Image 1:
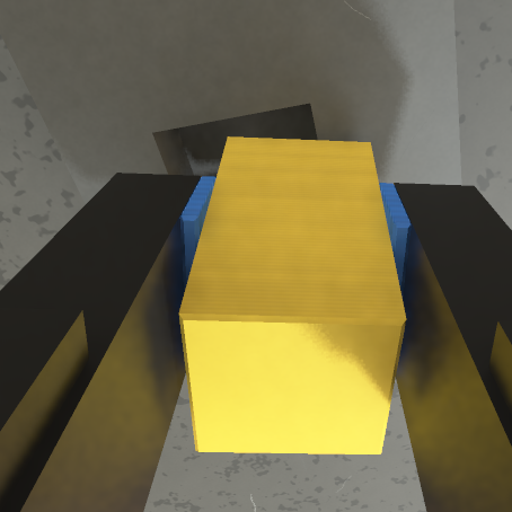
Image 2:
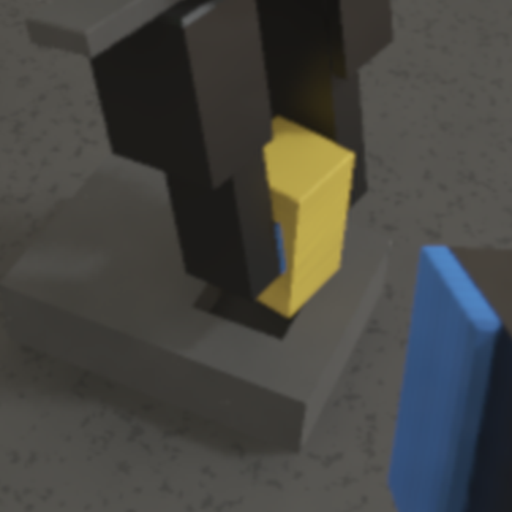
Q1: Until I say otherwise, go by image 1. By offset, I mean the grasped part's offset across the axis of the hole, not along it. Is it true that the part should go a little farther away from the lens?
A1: No
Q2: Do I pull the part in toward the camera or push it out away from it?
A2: Pull it in toward the camera, 1 mm.
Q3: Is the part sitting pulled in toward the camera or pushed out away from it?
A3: Pushed out away from the camera, 1 mm.
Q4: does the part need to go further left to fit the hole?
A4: yes
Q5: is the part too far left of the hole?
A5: no
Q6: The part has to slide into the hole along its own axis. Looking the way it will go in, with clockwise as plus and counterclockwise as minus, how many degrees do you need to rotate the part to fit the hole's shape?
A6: -13°
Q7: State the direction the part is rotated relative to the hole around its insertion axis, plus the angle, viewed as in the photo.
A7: clockwise, 13°
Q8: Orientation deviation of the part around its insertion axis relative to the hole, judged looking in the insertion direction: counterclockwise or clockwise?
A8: clockwise
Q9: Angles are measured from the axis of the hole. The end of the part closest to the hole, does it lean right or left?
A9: It leans right.
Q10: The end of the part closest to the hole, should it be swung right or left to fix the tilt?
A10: It should be swung left.
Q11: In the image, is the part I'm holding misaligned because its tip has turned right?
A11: Yes
